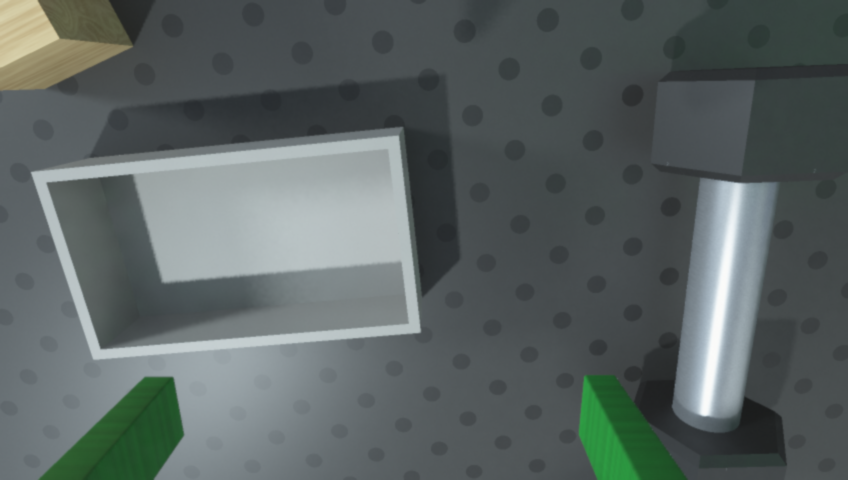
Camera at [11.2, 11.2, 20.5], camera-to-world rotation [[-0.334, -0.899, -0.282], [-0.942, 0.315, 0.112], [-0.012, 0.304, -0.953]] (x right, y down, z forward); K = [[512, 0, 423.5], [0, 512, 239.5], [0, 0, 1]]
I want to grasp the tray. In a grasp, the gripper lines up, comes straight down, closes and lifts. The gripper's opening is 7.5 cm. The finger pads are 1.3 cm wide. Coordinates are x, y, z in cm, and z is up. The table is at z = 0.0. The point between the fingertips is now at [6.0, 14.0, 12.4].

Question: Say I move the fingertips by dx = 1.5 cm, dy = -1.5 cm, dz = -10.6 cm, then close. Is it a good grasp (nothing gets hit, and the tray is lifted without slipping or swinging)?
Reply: Yes.
